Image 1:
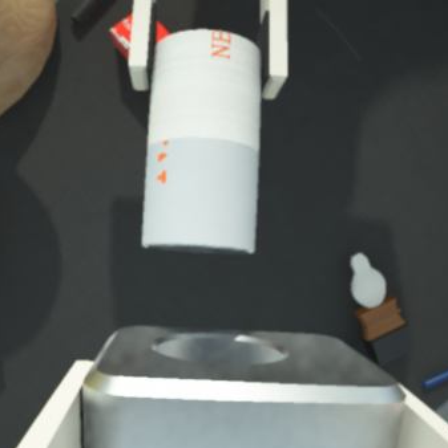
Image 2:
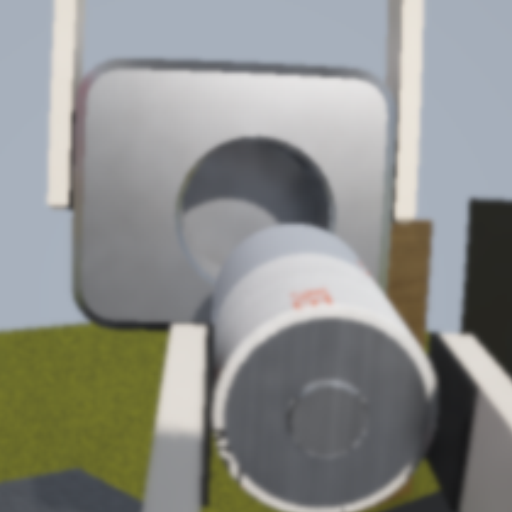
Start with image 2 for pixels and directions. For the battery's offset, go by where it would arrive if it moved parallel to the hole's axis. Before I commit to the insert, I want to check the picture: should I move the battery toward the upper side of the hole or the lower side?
Move it toward the upper side in the picture.

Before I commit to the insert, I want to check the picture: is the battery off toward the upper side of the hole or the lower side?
It's off toward the lower side in the picture.

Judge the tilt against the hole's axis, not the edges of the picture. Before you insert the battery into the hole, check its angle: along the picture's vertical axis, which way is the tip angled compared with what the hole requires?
Up

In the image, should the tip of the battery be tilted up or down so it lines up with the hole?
down

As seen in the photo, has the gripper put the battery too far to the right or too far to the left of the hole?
It has put it too far to the right.
